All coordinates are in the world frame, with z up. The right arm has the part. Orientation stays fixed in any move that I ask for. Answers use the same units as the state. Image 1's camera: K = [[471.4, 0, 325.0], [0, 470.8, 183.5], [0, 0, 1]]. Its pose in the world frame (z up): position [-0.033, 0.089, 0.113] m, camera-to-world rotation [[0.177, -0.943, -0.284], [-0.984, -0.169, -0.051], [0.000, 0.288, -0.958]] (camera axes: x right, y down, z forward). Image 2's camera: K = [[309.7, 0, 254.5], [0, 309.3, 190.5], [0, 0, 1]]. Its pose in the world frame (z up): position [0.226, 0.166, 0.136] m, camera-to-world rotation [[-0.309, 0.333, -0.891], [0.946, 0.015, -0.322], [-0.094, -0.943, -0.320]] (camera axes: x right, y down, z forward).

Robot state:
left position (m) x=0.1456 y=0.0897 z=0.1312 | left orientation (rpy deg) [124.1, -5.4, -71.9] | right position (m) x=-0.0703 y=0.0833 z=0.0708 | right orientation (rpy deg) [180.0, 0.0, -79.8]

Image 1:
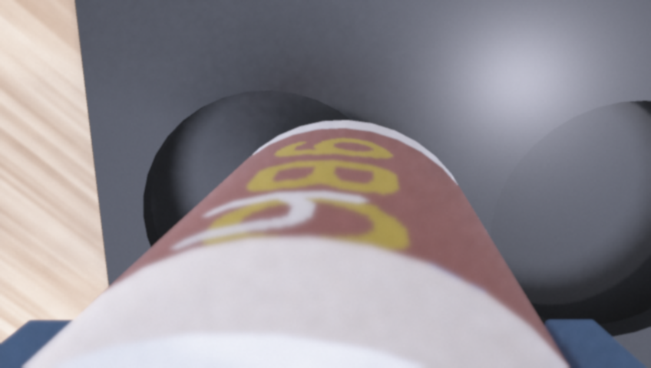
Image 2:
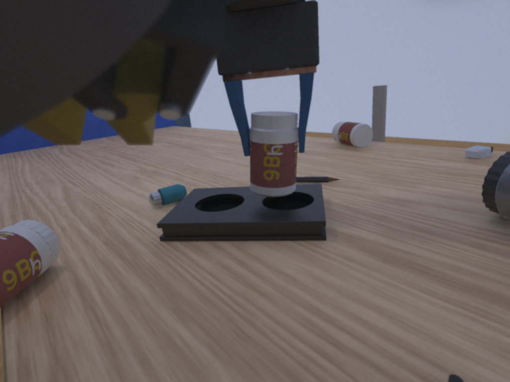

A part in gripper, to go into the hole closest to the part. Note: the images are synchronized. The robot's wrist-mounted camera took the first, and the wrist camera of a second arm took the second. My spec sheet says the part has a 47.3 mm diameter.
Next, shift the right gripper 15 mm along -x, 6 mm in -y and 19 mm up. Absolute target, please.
x=-0.0853 y=0.0773 z=0.0898
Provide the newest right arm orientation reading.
[180.0, 0.0, -79.8]
